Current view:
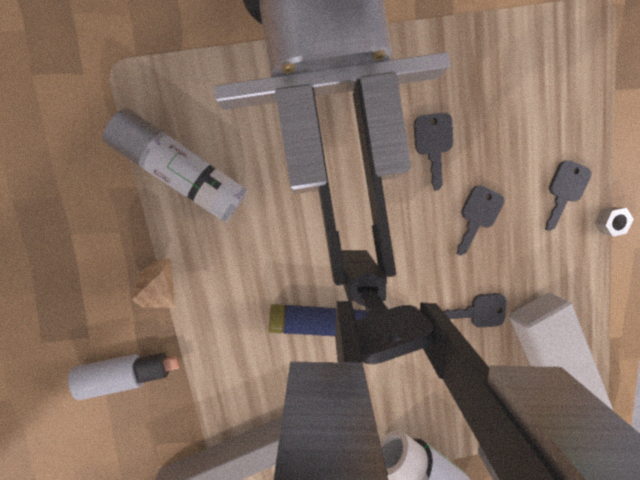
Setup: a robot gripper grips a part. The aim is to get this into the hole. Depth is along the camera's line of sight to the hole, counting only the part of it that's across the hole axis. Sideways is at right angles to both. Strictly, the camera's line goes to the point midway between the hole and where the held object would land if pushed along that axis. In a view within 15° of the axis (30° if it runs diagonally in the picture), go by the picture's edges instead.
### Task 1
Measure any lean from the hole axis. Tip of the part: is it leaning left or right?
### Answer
Left.
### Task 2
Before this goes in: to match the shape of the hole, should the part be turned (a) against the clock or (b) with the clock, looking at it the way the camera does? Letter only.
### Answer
b
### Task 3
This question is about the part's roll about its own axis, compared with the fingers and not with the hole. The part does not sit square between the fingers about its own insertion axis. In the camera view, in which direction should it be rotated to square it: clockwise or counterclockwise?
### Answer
Clockwise
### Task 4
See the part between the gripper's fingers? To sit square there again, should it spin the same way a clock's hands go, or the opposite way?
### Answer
It should spin the same way as a clock's hands, by 19°.
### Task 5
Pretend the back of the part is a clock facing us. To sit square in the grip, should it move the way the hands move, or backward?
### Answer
It should move the way the hands move, 19°.
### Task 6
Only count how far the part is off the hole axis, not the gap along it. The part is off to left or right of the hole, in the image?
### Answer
Left
